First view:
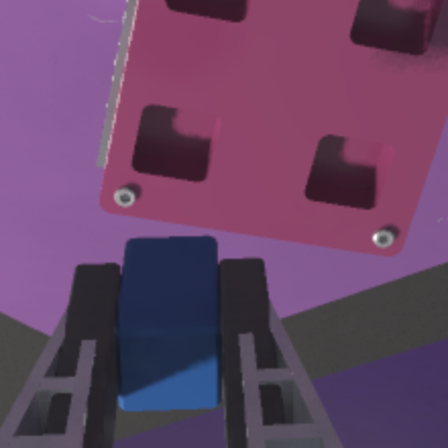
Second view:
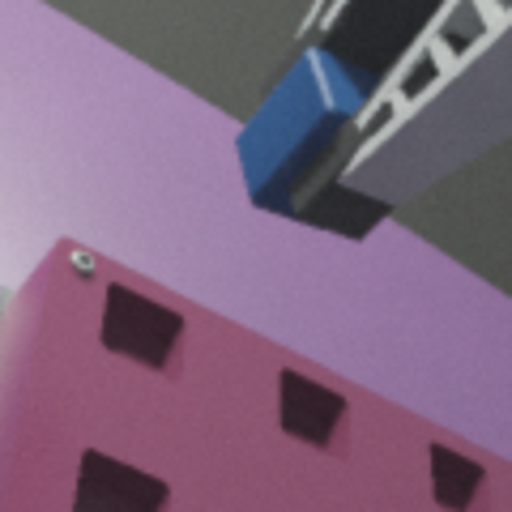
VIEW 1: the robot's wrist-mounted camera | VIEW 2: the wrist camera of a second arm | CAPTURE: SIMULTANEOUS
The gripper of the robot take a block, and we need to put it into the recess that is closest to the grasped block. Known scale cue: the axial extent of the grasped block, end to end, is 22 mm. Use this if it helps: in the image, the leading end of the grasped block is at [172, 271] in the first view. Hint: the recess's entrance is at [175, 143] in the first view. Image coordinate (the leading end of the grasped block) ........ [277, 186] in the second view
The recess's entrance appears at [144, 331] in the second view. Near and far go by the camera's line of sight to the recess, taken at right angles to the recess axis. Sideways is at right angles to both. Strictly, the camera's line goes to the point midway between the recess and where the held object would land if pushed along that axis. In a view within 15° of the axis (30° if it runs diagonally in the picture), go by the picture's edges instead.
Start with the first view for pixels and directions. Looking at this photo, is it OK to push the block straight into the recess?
No. Turn the block 12.8 degrees clockwise, as seen from its back end. Then guide it straight in.
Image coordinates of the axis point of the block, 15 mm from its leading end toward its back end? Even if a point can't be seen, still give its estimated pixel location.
[170, 337]
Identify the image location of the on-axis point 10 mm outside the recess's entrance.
[175, 169]
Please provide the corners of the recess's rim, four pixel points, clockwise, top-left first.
[143, 102], [223, 116], [206, 183], [129, 171]
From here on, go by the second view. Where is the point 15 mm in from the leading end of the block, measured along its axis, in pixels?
[332, 123]
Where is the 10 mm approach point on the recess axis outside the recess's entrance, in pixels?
[174, 299]
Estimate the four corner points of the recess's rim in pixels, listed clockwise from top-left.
[108, 277], [187, 317], [181, 386], [98, 346]
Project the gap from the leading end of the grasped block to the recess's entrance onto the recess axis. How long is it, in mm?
41.1 mm
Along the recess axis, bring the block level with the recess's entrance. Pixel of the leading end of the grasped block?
[144, 331]
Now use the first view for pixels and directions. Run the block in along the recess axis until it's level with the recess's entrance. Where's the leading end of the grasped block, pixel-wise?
[175, 144]
